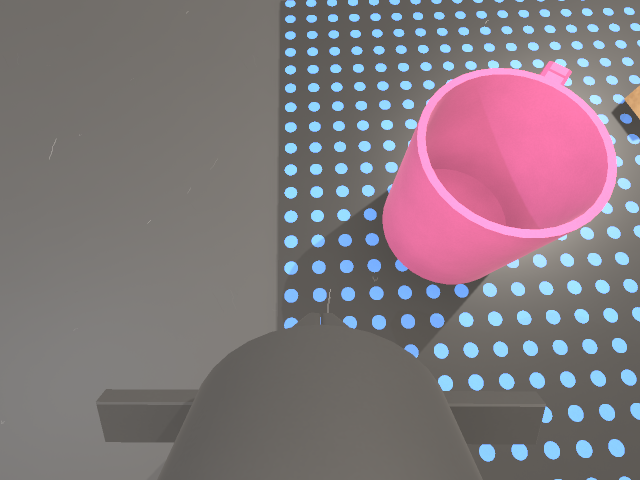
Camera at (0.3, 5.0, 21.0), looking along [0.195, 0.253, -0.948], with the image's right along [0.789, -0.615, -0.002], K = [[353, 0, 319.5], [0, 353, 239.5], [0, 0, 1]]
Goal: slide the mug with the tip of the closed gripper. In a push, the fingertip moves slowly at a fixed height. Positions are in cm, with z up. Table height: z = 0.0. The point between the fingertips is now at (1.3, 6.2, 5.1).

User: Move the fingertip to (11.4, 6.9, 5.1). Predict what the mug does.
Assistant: It slides along with almost no turn.
